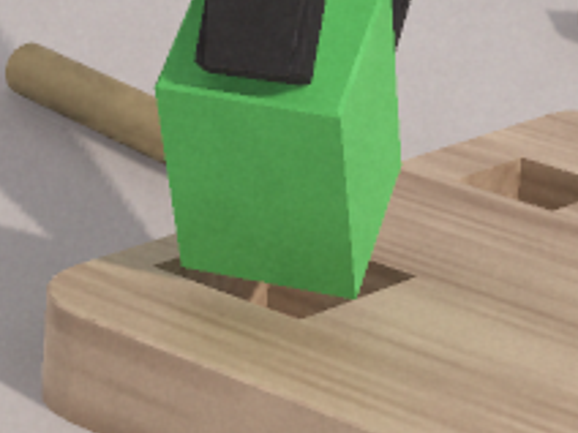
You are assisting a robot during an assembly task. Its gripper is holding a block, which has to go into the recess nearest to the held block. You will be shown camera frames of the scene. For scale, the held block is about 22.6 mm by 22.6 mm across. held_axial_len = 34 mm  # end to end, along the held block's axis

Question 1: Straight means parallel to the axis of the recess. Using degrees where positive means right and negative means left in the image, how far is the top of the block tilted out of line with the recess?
-6.7°
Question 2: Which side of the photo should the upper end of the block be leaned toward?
The right.
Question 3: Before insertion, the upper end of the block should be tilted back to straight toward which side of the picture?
Right
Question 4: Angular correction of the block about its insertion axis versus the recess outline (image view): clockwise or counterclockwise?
clockwise
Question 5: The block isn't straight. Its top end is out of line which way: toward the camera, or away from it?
toward
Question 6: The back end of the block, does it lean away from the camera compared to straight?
No
